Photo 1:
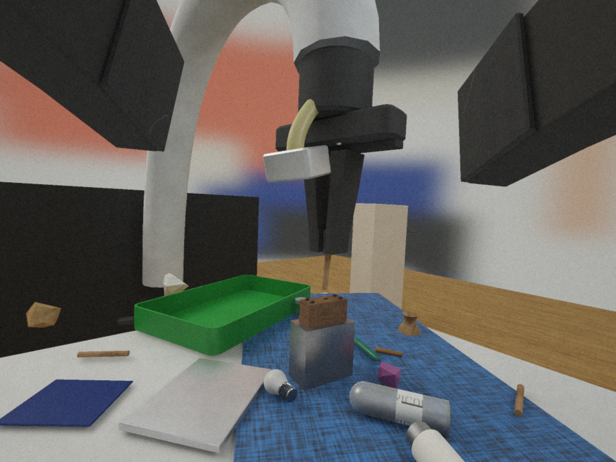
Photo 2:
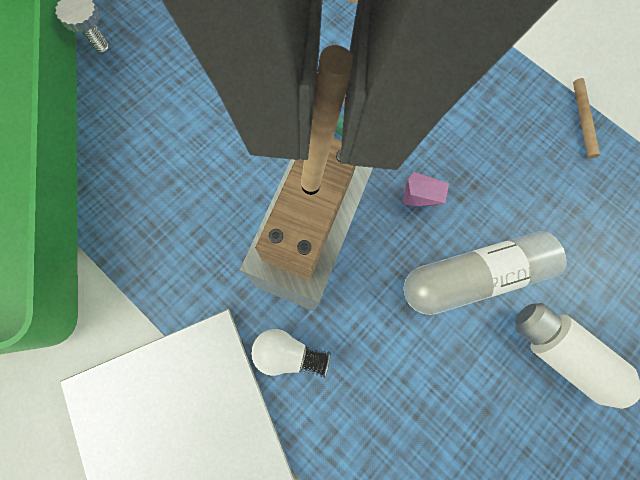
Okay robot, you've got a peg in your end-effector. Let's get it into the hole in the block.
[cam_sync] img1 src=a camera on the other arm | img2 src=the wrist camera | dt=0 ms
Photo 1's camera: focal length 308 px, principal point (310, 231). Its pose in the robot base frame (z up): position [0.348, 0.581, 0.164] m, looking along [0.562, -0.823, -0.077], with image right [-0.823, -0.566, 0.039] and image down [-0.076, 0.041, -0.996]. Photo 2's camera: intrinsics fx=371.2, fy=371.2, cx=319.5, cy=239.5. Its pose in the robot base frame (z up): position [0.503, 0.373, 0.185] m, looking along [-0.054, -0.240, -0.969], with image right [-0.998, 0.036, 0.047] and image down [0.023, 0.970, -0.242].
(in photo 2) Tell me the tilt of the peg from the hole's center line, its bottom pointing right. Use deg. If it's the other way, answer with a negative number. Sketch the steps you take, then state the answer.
Bottom at (310, 182)
30 mm back along its center line: (323, 123)
If it were straight, that would be at (313, 125)
The difference has a component of 9.2 px right
At about 4.8 px/mm, that's 9.2 / 4.8 = 1.9 mm
Its upper end leans asin(1.9 / 30) = 4° that way, so its bottom points left
So: -4
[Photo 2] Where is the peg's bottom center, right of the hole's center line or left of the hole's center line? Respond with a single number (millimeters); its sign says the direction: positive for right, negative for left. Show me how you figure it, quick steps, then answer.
Bottom at (310, 182), hole at (310, 185)
Gap along the axis ≈ 9.9 mm
Pushed straight in, it lands at (309, 194)
Its miss has a component of 0.5 px left
Scale that way ≈ 3.2 px/mm
Offset = 0.5 / 3.2 = 0.2 mm
So: -0.2
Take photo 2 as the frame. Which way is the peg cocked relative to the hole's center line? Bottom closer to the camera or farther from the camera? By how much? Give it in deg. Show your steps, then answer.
If it were straight, the peg would be seen about 23° from end-on
It's seen about 25° from end-on
Its upper end leans 25 - 23 = 2° farther from the camera, so its bottom points closer to the camera
So: 2° closer
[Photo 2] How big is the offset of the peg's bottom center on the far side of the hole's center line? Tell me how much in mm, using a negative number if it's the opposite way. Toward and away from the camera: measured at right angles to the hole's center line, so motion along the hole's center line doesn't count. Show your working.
Photo 2: bottom at (310, 182), hole at (310, 185)
Photo 1: bottom at (324, 289), hole at (325, 298)
Let g be the gap along the axis, d the offset away from photo 2's camera, and s the offset to the right in photo 2
s ≈ -0.1 mm
In photo 2 it looks 1.0 mm out along the axis: 0.38 g + 0.93 d = 1.0
In photo 1 it looks 8.8 mm out along the axis: 0.96 g + 0.23 d - 0.17 s = 8.8
Solving: g = 9.9 mm, d = -3.0 mm
So: -3.0
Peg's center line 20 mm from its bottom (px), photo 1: (326, 268)
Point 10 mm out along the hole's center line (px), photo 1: (326, 288)
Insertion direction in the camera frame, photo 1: [-0.04, 1.00, 0.08]
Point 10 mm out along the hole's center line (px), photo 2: (311, 172)
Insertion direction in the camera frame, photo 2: [-0.05, 0.24, 0.97]
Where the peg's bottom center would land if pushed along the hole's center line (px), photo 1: (323, 299)
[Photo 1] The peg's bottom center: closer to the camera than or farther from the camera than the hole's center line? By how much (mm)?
2.3 mm closer
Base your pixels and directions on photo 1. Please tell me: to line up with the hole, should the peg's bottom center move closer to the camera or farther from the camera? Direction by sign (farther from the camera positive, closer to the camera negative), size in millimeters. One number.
2.3
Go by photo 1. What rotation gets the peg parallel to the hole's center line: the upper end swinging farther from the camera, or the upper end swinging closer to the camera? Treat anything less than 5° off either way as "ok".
ok
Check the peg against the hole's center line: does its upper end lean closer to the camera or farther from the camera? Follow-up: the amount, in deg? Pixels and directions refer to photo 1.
1° closer
